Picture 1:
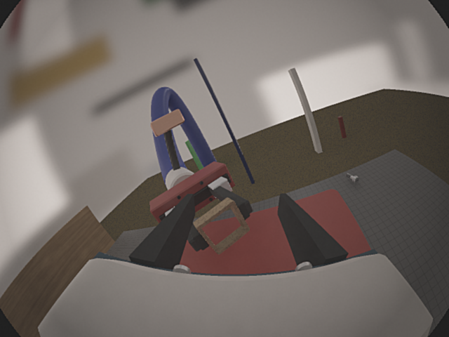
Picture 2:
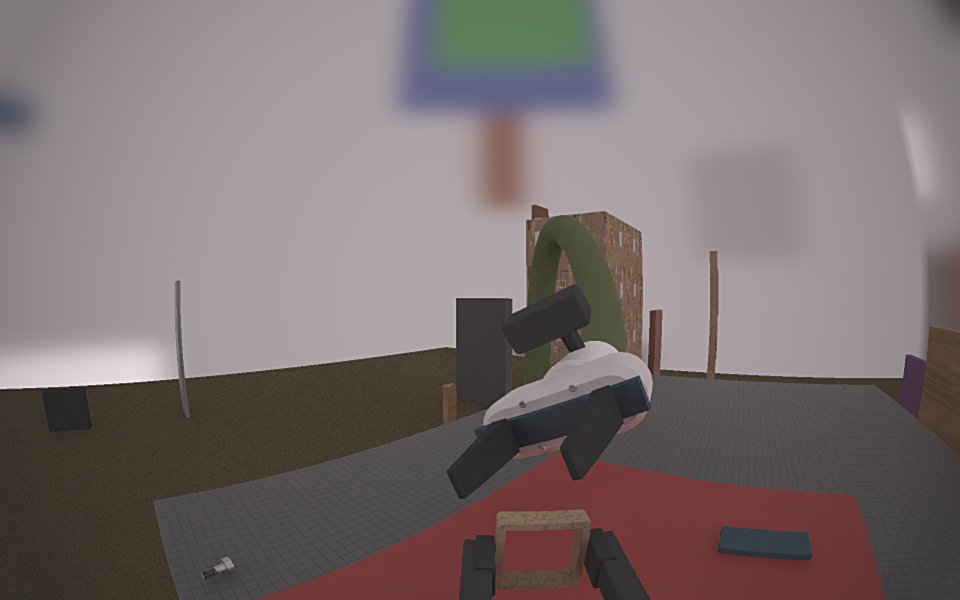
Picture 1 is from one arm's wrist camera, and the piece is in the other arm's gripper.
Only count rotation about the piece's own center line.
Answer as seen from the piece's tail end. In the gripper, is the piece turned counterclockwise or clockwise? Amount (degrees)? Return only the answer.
Clockwise, 2 degrees
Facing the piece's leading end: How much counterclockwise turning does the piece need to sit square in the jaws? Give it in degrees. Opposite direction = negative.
-2
